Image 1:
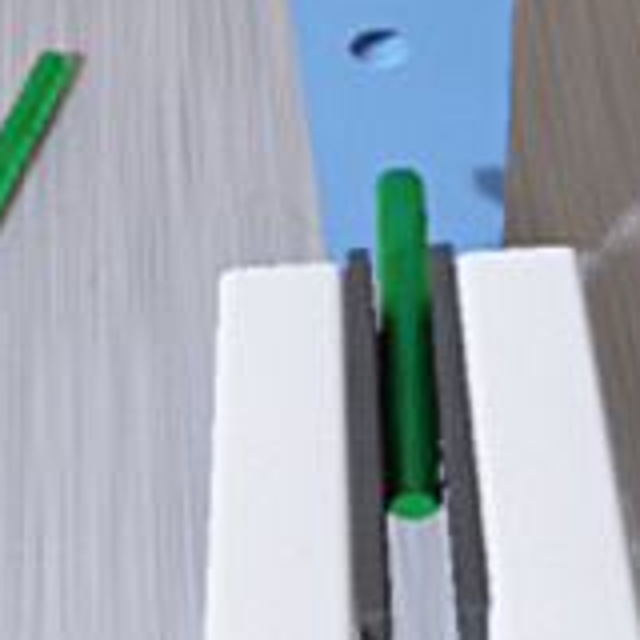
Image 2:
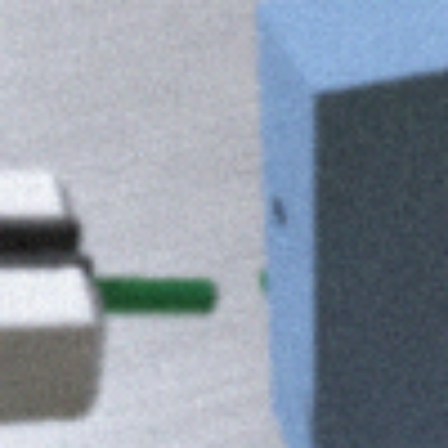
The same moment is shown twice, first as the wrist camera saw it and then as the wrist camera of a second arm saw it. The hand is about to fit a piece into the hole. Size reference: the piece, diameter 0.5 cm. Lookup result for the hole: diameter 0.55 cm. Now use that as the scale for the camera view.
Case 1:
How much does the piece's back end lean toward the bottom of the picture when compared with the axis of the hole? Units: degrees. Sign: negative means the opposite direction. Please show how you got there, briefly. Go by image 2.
Tip at (214, 297)
10 mm back along its center line: (138, 296)
If it were straight, that would be at (138, 313)
The difference has a component of 17.1 px toward the top of the picture
At about 7.91 px/mm, that's 17.1 / 7.91 = 2.2 mm
Its back end leans asin(2.2 / 10) = 13° that way, so its tip points toward the bottom of the picture
So: -13
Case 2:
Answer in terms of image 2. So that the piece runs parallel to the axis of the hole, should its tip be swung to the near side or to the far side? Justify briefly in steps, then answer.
If it were straight, the piece would be seen about 81° from end-on
It's seen about 72° from end-on
Its back end leans 81 - 72 = 9° to the near side, so its tip points to the far side
So: Near side
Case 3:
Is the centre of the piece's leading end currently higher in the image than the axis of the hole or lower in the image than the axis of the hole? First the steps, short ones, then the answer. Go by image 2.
Tip at (214, 297), hole at (281, 220)
Gap along the axis ≈ 9.6 mm
Pushed straight in, it lands at (285, 281)
Its miss has a component of 60.6 px toward the bottom of the picture
Scale that way ≈ 7.85 px/mm
Offset = 60.6 / 7.85 = 7.7 mm
So: Lower
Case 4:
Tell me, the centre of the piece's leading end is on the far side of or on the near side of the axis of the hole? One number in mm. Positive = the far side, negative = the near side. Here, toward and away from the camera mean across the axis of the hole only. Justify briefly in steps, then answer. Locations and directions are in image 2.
Image 2: tip at (214, 297), hole at (281, 220)
Image 1: tip at (399, 181), hole at (379, 48)
Let g be the gap along the axis, d the offset away from image 2's camera, and s the offset downward in image 2
s ≈ 7.7 mm
In image 2 it looks 10.4 mm out along the axis: 0.97 g + 0.23 d - 0.01 s = 10.4
In image 1 it looks 1.2 mm across the axis (right is positive): -0.76 d + 0.64 s = 1.2
Solving: g = 9.6 mm, d = 4.9 mm
So: +4.9
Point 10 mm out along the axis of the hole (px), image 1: (384, 132)
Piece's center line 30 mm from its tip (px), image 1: (409, 414)
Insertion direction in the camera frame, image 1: [-0.07, -0.84, 0.53]
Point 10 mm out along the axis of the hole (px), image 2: (204, 236)
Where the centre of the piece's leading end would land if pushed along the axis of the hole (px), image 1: (394, 102)
